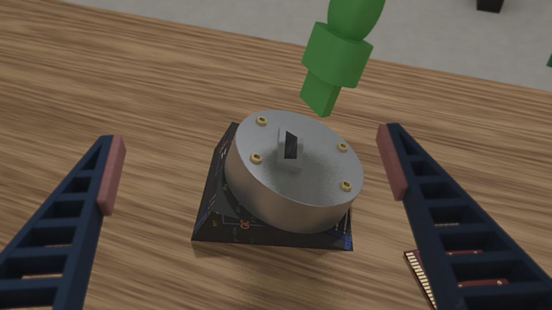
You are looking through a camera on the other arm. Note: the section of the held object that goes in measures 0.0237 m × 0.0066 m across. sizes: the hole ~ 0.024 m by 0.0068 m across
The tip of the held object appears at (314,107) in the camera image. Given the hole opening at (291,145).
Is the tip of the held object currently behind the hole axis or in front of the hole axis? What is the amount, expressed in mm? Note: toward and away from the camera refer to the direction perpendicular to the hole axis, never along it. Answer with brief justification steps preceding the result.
Leading end at (314,107), hole at (291,145)
Gap along the axis ≈ 26.3 mm
Pushed straight in, it lands at (295,146)
Its miss has a component of 1.5 px away from the viewer
Scale that way ≈ 1.12 px/mm
Offset = 1.5 / 1.12 = 1.3 mm
So: Behind, 1.3 mm
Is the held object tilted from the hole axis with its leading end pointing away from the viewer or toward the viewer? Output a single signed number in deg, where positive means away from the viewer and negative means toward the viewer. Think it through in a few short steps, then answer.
If it were straight, the held object would be seen about 59° from end-on
It's seen about 72° from end-on
Its back end leans 72 - 59 = 13° away from the viewer, so its leading end points toward the viewer
So: -13
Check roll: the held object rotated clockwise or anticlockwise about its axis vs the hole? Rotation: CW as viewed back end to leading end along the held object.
Anticlockwise
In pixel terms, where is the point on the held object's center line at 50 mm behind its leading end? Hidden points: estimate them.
(354,7)
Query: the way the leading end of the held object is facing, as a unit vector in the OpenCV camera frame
[-0.31, 0.84, 0.43]
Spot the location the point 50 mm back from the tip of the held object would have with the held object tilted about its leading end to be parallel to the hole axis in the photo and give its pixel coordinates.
(360,16)
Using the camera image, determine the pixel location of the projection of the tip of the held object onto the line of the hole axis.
(310,107)
